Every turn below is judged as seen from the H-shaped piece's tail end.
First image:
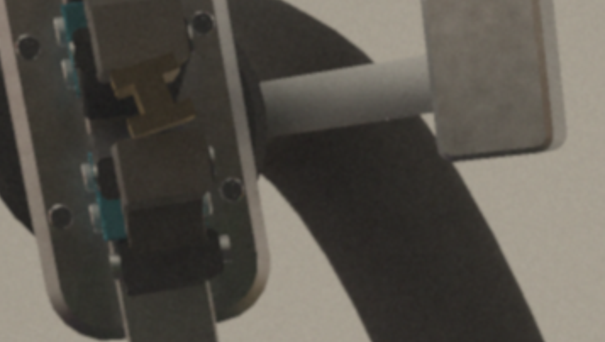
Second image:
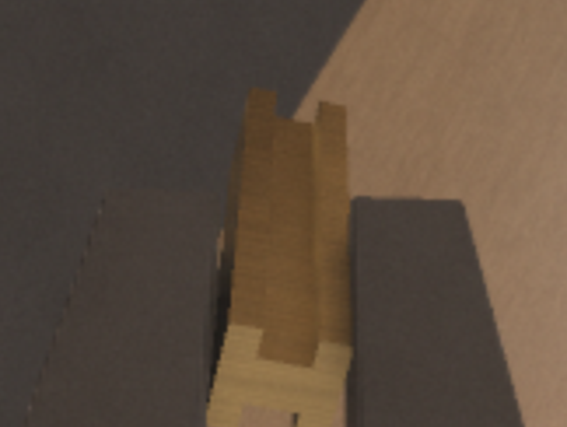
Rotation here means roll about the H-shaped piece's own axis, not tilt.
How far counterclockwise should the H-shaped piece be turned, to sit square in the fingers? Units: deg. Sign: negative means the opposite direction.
11
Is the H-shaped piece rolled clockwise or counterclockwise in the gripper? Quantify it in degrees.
clockwise, 11°
